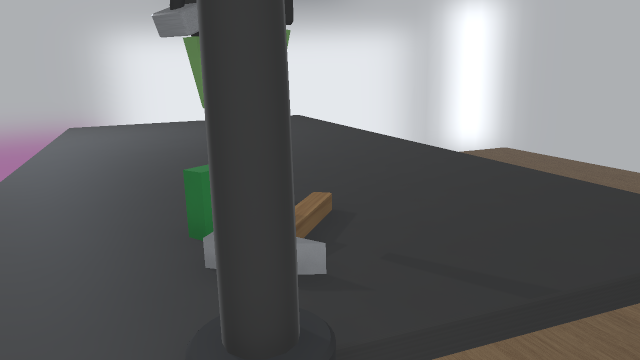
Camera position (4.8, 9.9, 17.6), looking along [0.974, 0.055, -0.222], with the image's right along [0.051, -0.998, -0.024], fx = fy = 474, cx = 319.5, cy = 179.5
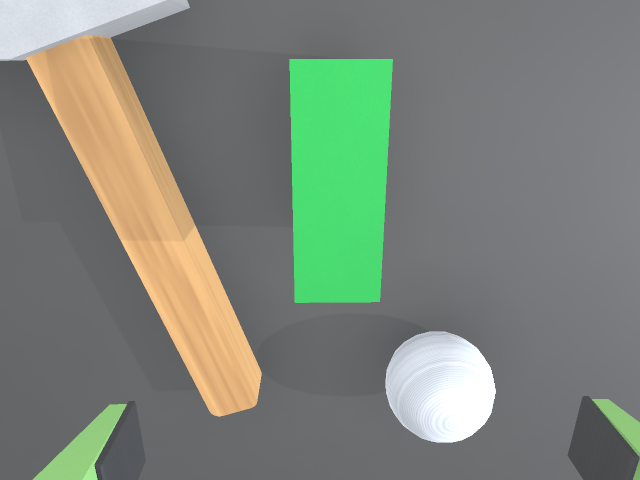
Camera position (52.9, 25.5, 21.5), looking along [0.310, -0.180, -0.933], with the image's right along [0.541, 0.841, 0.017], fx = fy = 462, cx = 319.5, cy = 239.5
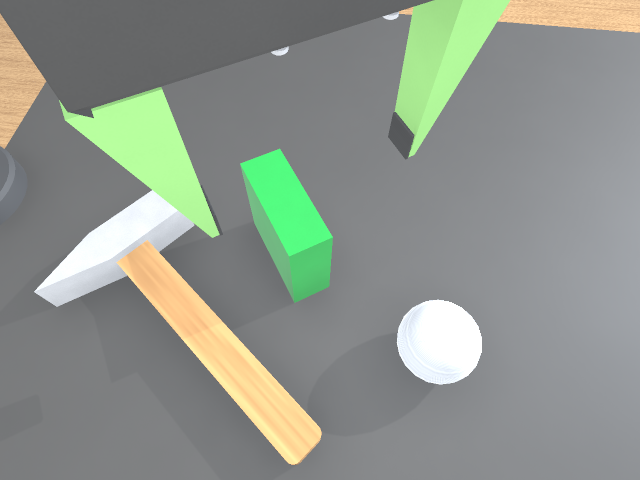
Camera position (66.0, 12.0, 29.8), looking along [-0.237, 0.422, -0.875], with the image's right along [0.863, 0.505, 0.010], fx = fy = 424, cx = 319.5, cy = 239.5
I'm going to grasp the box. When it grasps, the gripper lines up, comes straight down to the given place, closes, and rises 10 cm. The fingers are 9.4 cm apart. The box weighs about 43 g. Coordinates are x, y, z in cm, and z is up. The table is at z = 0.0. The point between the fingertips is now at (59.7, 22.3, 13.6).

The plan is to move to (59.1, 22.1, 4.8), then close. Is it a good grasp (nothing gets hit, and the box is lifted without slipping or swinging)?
Yes.

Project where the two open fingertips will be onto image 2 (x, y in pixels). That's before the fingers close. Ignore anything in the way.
(204, 254) and (443, 253)

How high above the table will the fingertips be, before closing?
4.8 cm

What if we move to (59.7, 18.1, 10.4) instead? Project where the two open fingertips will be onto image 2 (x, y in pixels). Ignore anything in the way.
(69, 410) and (384, 407)
